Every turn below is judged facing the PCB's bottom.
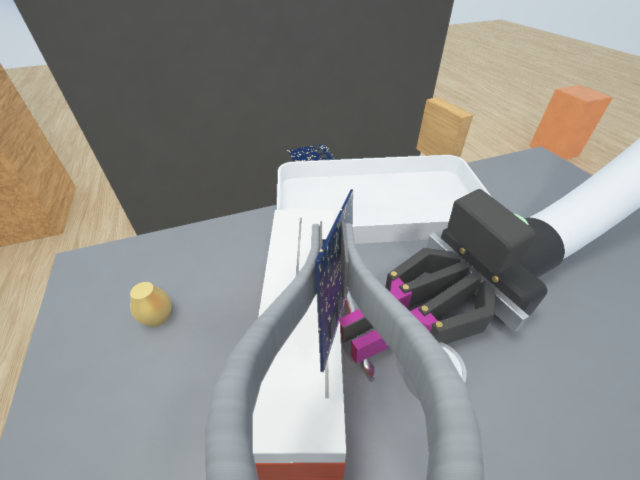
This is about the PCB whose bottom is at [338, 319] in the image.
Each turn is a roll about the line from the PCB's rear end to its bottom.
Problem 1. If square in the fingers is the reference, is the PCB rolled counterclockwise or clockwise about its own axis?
counterclockwise
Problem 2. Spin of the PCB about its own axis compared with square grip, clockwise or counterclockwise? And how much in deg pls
15° counterclockwise
